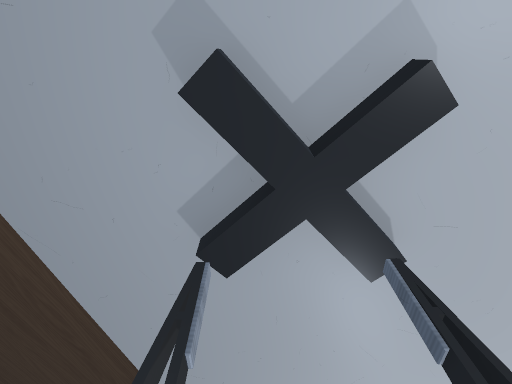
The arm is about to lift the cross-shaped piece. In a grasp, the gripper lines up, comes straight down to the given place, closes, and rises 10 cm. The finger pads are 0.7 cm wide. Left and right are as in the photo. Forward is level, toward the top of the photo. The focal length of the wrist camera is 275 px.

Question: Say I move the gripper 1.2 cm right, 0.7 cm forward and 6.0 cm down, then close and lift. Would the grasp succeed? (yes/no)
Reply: yes

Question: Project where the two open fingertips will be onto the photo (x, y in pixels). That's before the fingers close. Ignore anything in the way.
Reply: (244, 187) and (363, 184)
